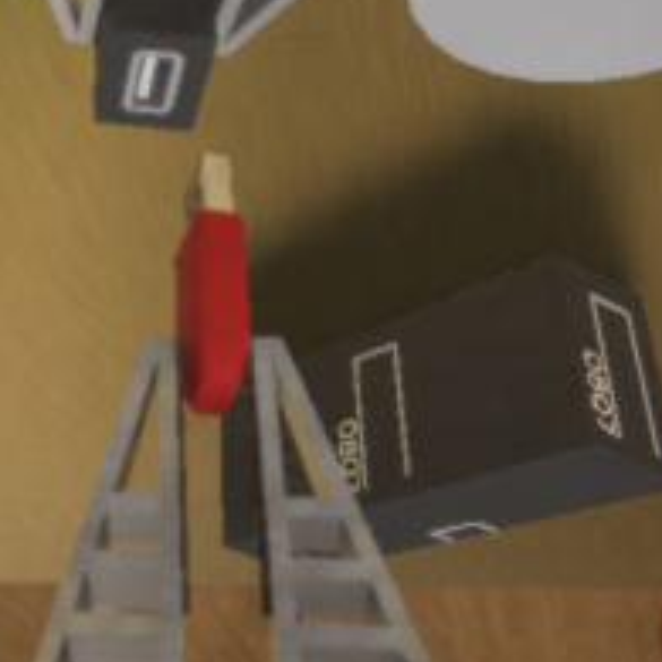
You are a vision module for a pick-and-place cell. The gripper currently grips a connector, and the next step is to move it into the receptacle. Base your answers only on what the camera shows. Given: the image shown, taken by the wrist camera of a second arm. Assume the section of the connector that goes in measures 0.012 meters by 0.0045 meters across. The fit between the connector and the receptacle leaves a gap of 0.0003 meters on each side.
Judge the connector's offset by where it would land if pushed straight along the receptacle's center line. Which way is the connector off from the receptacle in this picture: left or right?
right

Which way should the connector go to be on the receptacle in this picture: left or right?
left

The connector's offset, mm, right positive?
8 mm

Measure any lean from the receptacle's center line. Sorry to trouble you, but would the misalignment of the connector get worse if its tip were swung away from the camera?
Yes

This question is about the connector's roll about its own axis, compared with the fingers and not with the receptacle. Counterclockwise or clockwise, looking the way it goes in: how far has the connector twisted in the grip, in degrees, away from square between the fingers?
clockwise, 15 degrees

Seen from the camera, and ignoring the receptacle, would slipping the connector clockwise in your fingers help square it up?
No

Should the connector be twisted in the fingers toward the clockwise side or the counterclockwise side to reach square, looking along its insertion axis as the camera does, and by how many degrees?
the counterclockwise side, 15 degrees

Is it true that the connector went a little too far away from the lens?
Yes
